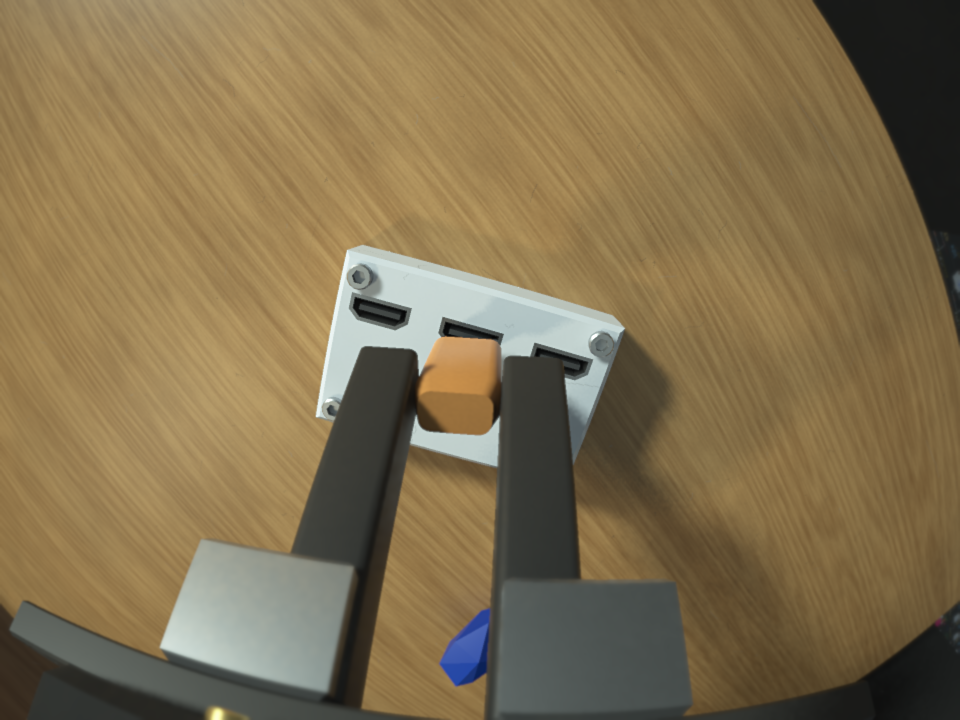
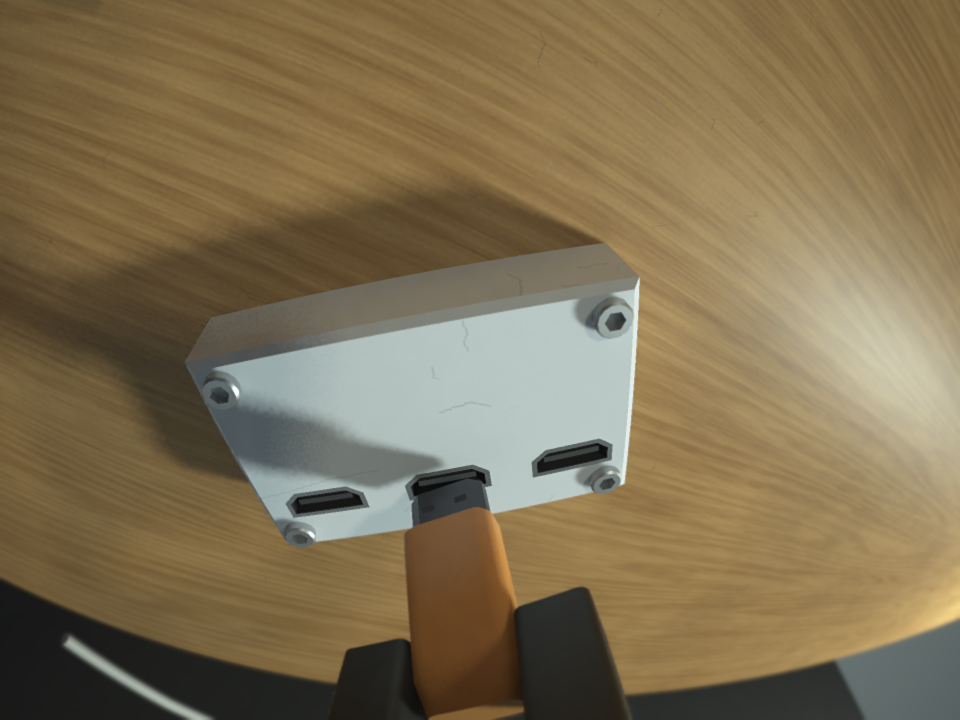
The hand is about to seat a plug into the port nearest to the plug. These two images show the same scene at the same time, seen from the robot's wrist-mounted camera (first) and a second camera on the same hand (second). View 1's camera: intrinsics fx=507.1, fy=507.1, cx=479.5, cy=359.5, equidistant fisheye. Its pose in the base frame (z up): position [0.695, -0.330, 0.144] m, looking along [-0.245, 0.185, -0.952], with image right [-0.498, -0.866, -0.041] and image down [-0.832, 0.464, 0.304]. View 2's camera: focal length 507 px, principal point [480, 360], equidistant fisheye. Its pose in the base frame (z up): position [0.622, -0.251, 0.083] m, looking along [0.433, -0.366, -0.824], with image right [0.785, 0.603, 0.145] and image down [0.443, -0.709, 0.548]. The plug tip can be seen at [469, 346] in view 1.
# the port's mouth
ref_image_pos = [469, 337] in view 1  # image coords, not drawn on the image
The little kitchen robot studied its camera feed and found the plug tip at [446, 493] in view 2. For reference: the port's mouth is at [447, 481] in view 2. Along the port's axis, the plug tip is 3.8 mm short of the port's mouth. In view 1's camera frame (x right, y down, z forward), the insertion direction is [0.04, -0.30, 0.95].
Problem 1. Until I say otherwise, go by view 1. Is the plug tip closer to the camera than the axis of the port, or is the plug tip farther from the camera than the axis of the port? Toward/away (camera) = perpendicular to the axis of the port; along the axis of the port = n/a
farther
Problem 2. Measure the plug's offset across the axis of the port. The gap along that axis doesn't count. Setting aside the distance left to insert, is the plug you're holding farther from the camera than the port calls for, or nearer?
Farther
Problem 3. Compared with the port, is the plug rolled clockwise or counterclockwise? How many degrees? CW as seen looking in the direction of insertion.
12.4° counterclockwise
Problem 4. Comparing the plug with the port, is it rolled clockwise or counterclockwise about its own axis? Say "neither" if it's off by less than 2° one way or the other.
counterclockwise
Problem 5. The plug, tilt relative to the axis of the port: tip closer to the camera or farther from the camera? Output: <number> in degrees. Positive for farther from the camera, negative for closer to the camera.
0.0
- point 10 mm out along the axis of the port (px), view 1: [467, 348]
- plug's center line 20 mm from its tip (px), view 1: [463, 372]
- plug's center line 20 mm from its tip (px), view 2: [459, 584]
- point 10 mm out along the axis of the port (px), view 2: [453, 522]
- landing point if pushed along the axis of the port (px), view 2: [444, 478]
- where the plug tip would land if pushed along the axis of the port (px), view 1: [470, 342]
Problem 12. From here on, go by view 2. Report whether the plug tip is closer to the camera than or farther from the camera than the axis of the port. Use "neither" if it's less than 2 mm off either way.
neither
